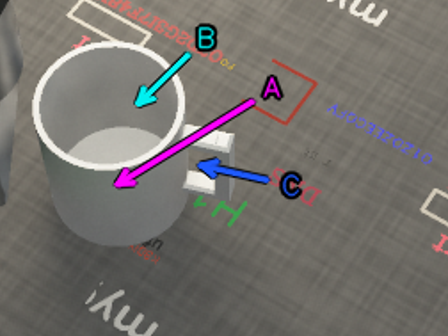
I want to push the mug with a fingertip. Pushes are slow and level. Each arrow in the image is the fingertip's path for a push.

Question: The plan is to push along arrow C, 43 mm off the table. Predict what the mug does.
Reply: It slides along with almost no turn.
